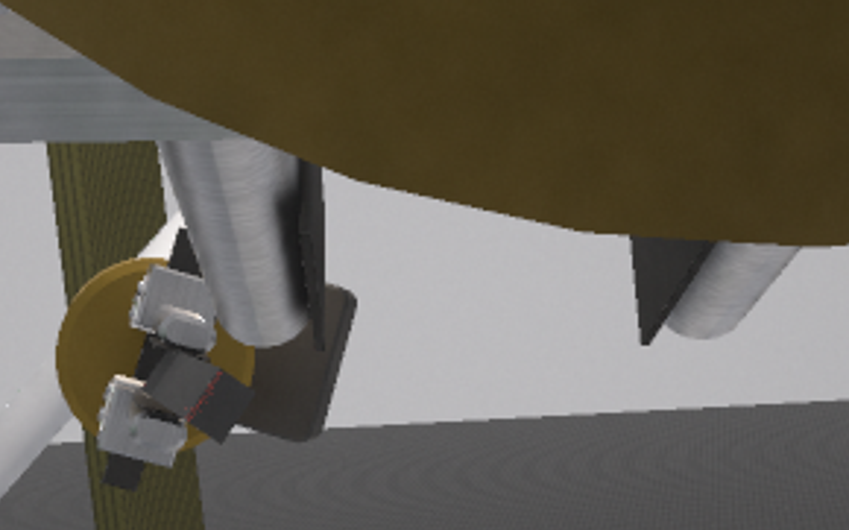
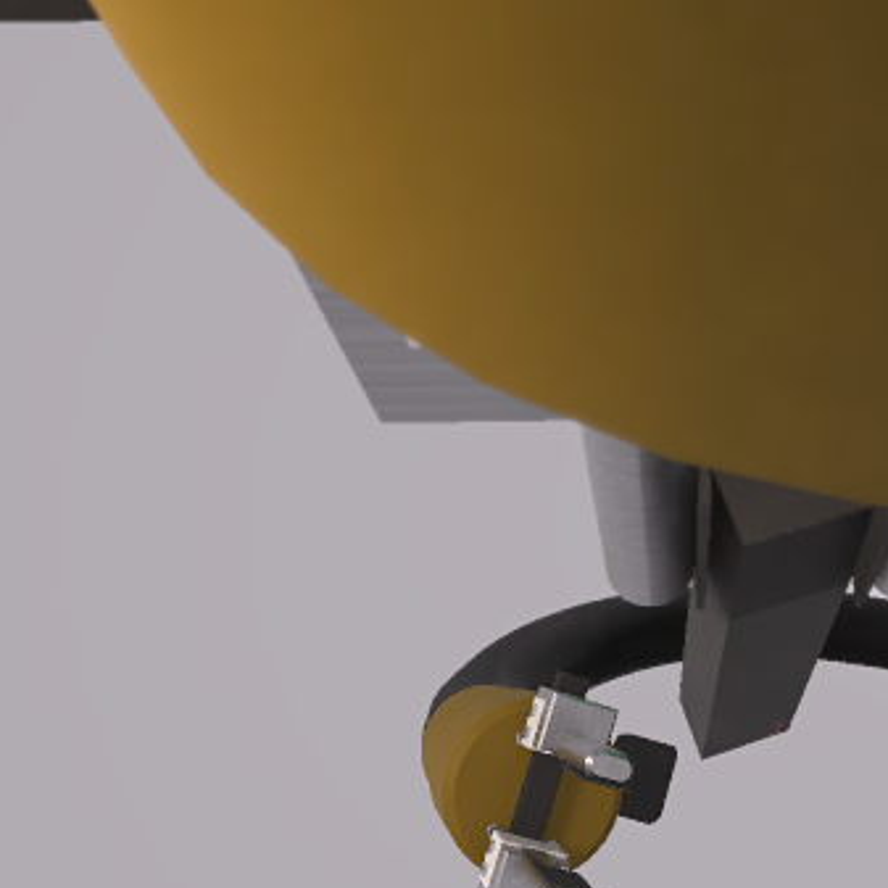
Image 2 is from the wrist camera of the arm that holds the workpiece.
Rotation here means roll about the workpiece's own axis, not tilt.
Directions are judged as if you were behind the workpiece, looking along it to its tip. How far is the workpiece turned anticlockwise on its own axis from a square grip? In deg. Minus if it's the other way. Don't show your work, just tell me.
+18.5
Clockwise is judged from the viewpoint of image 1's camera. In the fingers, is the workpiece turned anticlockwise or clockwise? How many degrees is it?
Clockwise, 18.5°
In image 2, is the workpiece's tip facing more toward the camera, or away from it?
Away
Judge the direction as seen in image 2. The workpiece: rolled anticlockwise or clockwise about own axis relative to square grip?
Anticlockwise
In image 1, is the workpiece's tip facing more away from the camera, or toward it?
Toward
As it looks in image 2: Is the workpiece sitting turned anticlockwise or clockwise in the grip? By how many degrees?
Anticlockwise, 18.5°
